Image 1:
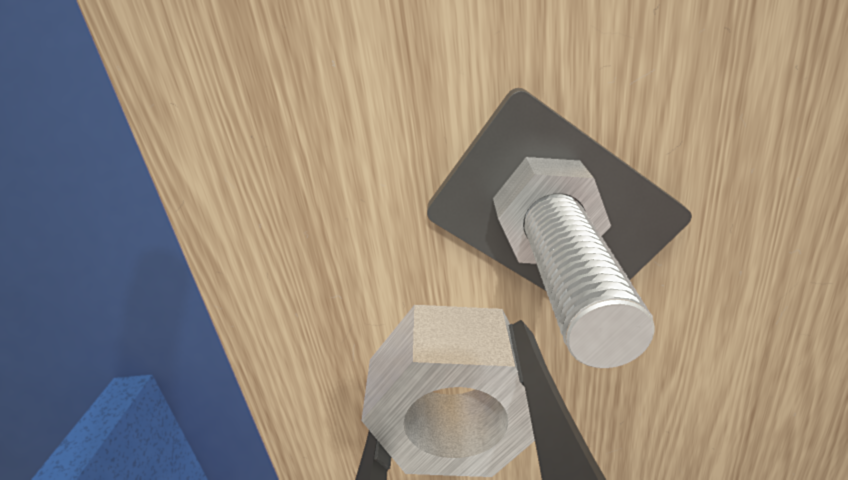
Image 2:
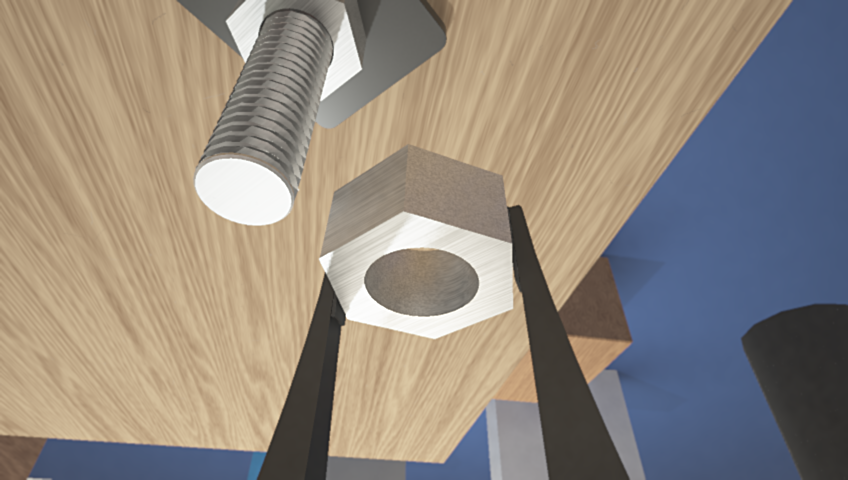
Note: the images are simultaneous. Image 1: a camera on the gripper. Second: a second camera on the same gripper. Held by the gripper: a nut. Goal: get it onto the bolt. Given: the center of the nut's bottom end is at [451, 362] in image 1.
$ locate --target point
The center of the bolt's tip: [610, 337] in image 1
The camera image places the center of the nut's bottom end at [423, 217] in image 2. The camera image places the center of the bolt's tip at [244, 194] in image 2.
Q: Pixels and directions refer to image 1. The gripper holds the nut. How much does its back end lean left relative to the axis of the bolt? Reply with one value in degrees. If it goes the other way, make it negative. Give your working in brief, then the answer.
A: Leading end at [451, 362]
20 mm back along its center line: [455, 423]
If it were straight, that would be at [453, 421]
The difference has a component of 1.2 px right
At about 4.17 px/mm, that's 1.2 / 4.17 = 0.3 mm
Its back end leans asin(0.3 / 20) = 1° that way, so its leading end points left
Answer: -1
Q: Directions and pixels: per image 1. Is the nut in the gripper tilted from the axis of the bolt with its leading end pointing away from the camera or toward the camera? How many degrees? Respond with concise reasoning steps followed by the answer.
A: If it were straight, the nut would be seen about 42° from end-on
It's seen about 44° from end-on
Its back end leans 44 - 42 = 2° away from the camera, so its leading end points toward the camera
Answer: Toward, 2 degrees
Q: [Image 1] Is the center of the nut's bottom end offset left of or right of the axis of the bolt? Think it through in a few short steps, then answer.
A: Leading end at [451, 362], bolt at [610, 337]
Gap along the axis ≈ 1.9 mm
Pushed straight on, it lands at [451, 357]
Its miss has a component of 159.5 px left
Scale that way ≈ 3.74 px/mm
Offset = 159.5 / 3.74 = 42.6 mm
Answer: Left
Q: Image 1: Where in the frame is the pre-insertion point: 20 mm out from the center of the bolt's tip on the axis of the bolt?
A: [638, 393]
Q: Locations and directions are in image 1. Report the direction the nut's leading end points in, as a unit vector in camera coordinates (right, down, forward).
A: [0.00, -0.50, 0.87]
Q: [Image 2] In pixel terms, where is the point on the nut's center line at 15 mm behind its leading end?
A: [422, 265]
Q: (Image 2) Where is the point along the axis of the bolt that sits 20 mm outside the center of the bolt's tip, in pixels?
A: [220, 261]
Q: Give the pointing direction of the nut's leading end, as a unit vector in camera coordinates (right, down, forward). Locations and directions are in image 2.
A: [0.02, -0.74, 0.67]
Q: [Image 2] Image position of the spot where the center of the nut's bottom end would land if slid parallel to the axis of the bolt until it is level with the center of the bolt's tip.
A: [423, 211]
